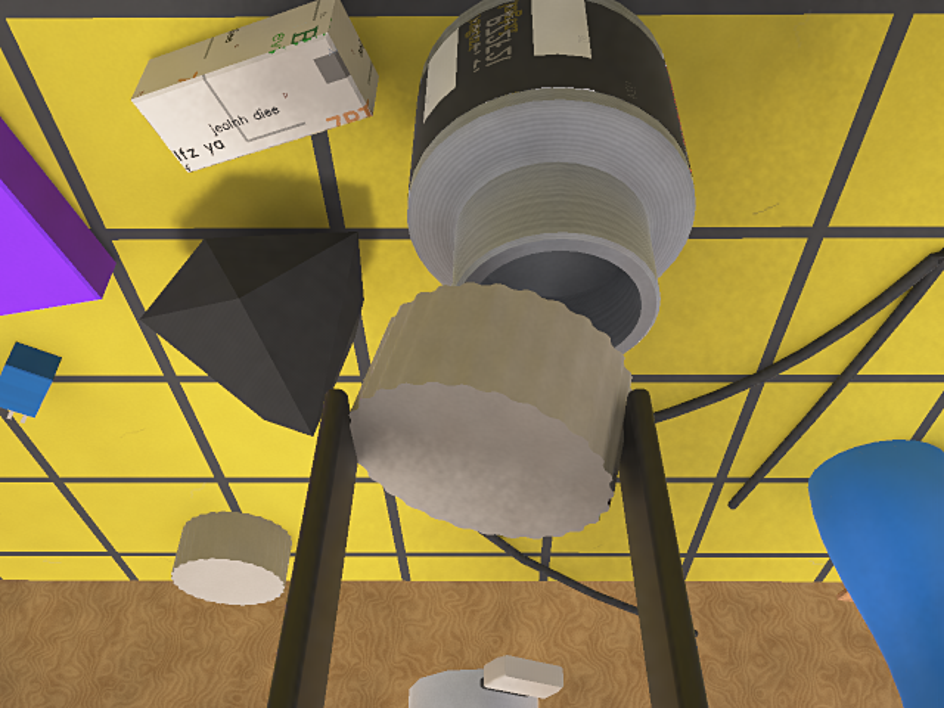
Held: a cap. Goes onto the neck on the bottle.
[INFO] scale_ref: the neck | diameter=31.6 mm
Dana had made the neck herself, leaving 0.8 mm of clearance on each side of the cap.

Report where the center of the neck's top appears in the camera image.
[555, 312]
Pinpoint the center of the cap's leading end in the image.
[506, 372]
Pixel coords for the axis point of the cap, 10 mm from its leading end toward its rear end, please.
[489, 426]
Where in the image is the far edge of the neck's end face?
[555, 373]
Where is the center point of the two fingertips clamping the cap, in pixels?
[487, 428]
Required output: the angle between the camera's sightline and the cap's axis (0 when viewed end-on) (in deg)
53
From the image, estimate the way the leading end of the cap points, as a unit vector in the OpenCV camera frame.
[0.25, -0.76, 0.61]
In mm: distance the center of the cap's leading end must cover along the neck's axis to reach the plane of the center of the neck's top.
7.9 mm
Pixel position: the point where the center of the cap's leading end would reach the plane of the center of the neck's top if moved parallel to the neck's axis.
[505, 332]
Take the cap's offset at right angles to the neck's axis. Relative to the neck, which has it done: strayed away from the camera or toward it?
away
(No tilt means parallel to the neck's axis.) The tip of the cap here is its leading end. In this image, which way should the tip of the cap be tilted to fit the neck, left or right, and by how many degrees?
Left, 14 degrees
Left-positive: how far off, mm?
7.7 mm
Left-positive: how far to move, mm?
-7.7 mm
